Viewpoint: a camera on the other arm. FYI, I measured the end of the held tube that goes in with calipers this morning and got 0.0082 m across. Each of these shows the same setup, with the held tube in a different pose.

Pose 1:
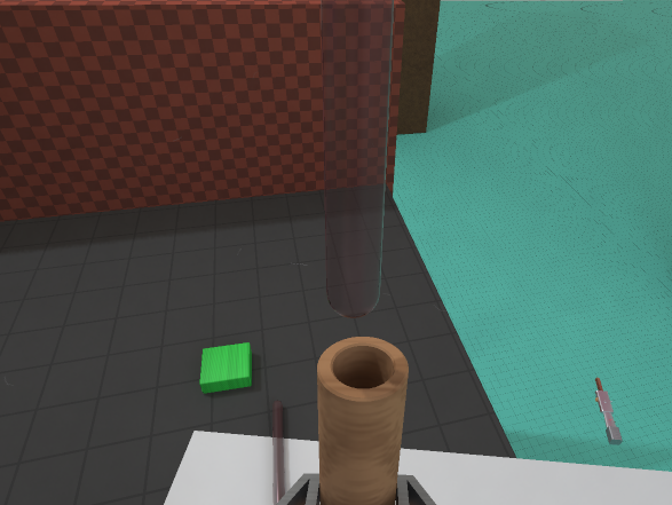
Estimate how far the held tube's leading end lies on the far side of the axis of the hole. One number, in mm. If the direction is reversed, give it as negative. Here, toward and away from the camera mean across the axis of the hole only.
+1
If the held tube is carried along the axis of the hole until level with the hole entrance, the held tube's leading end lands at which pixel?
x=351, y=359

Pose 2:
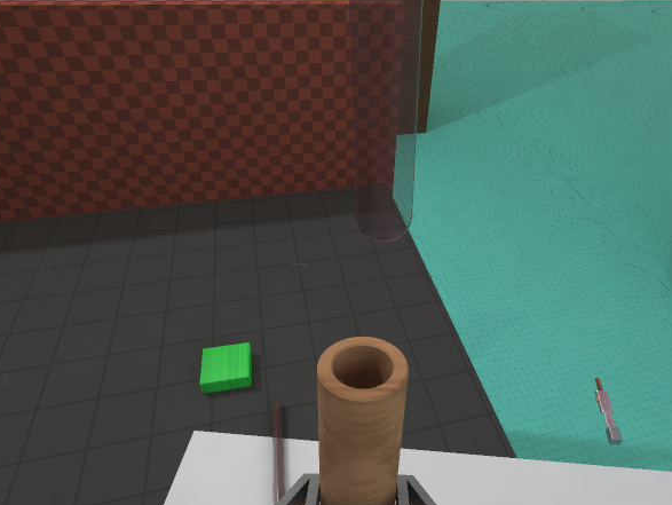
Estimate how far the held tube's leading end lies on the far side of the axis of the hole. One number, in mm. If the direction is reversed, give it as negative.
+4
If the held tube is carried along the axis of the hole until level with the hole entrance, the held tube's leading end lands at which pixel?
x=377, y=348

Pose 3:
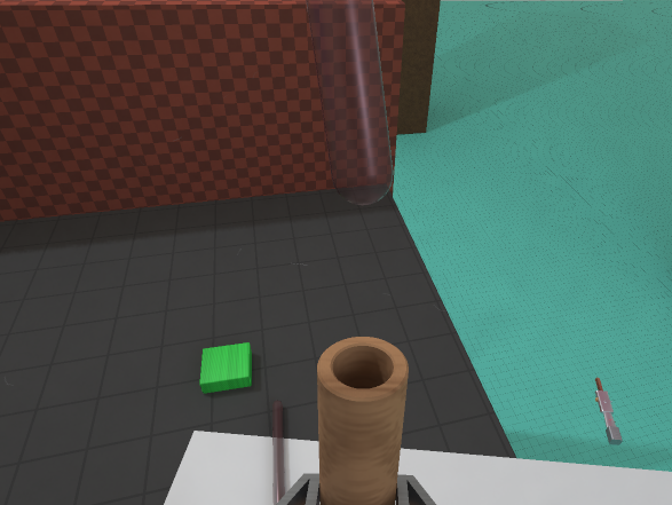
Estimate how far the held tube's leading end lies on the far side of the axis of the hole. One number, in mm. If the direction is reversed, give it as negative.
0
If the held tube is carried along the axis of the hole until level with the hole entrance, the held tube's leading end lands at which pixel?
x=360, y=365
